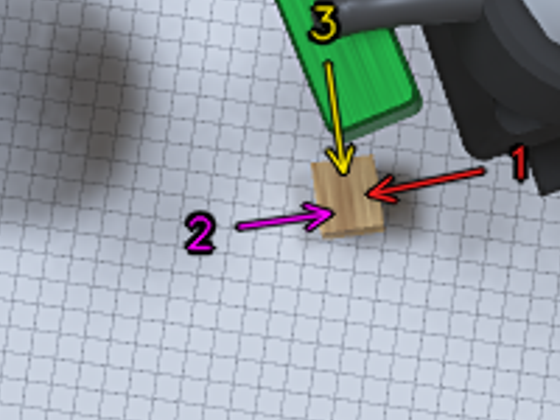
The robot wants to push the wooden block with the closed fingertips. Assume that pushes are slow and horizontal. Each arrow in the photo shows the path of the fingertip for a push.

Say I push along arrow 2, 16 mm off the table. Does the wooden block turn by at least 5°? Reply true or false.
true
